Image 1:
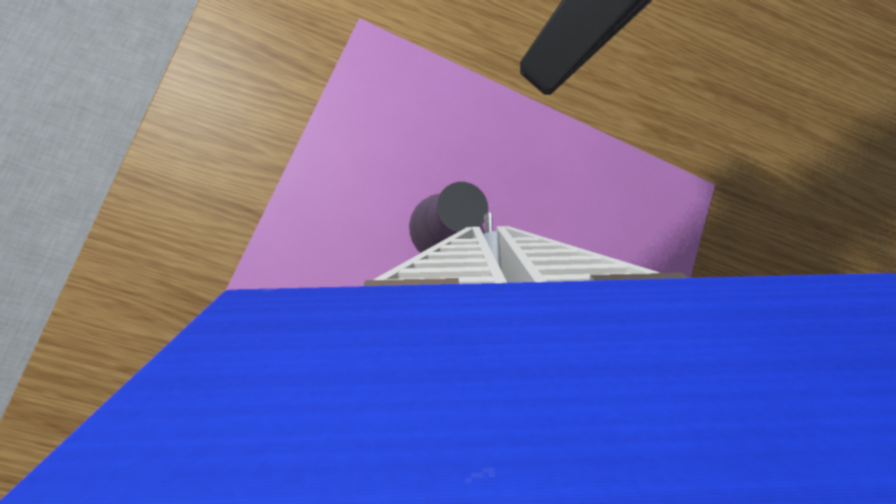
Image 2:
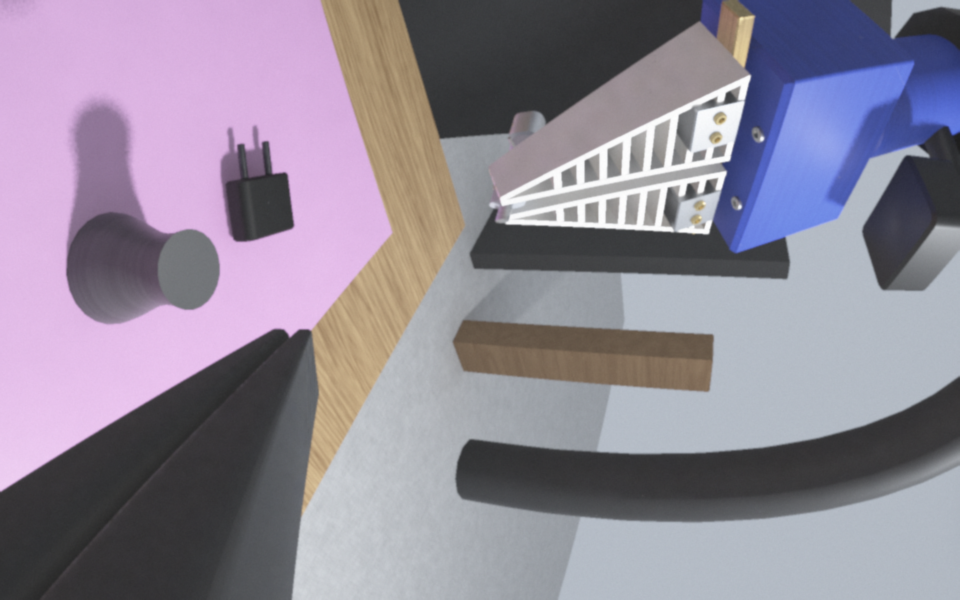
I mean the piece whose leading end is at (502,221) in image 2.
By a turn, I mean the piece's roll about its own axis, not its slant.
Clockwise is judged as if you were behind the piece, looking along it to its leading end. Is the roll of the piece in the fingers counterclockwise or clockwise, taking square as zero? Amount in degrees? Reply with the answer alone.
Clockwise, 15°

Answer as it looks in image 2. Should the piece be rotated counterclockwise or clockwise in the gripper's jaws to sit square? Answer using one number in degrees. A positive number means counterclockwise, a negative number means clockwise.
-15

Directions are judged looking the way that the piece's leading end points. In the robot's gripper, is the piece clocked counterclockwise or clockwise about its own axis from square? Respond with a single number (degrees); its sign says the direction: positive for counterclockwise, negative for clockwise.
-15

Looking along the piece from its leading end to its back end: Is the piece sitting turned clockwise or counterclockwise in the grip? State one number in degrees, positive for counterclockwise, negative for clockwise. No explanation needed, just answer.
15
